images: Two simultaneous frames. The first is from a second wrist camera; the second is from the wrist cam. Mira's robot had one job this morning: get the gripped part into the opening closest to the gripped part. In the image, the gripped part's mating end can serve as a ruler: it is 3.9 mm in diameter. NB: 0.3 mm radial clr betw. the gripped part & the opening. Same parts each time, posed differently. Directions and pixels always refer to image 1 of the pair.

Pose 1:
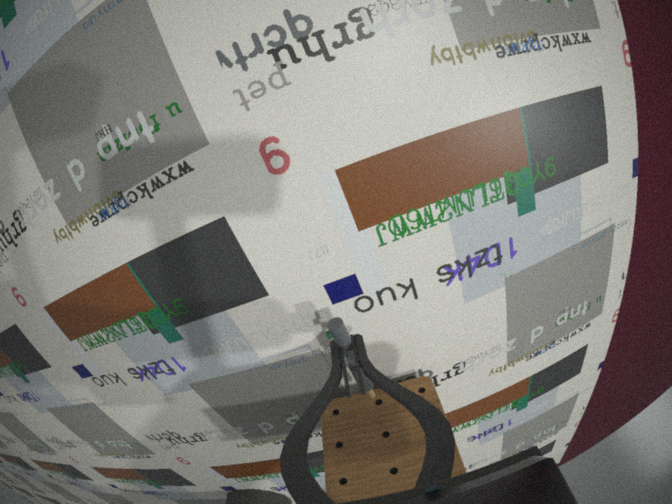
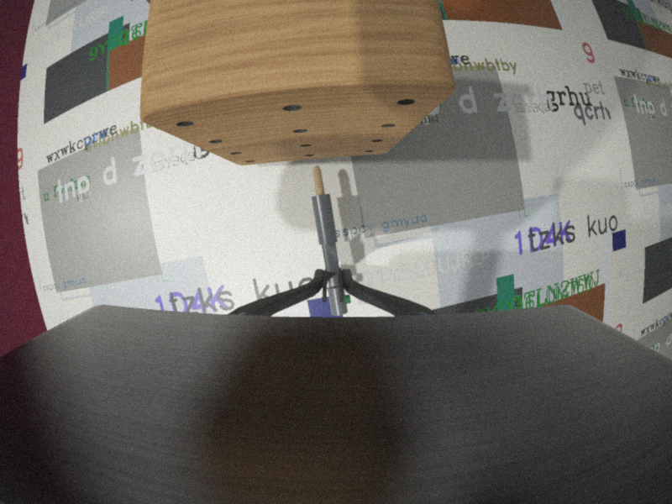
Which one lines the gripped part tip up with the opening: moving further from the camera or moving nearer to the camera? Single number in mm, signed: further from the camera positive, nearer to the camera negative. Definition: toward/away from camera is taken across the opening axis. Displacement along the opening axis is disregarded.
-2

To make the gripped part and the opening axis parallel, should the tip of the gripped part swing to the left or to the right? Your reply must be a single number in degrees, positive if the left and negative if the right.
5

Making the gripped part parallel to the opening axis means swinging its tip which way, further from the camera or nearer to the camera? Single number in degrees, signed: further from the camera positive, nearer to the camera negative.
-2

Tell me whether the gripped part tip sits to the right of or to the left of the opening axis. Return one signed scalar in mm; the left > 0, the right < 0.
2

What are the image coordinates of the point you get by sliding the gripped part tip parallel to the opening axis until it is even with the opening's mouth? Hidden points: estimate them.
(374, 401)

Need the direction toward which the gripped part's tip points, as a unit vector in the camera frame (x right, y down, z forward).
[0.34, 0.81, 0.48]

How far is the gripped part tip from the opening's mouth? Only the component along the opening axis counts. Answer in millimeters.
5 mm

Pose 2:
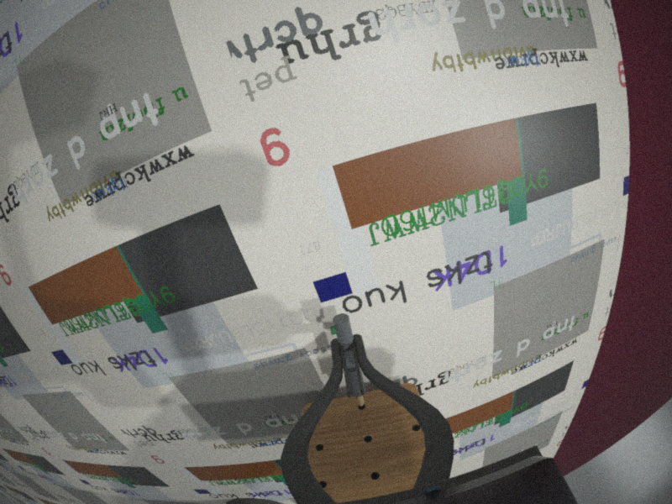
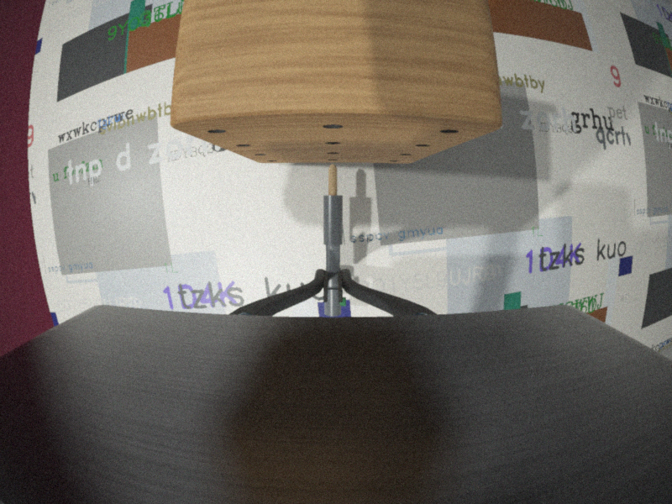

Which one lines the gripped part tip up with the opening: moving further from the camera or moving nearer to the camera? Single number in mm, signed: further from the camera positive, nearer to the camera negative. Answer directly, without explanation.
0

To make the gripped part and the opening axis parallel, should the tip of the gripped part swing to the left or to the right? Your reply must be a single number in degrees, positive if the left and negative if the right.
0

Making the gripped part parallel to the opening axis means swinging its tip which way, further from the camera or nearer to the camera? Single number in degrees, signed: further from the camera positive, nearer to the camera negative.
0

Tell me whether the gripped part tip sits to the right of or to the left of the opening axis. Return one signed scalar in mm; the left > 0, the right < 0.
0

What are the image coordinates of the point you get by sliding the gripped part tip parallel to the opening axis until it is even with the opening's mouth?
(361, 406)

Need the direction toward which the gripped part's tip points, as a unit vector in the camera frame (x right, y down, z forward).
[0.19, 0.89, 0.42]

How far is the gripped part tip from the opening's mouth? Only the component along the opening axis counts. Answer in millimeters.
2 mm
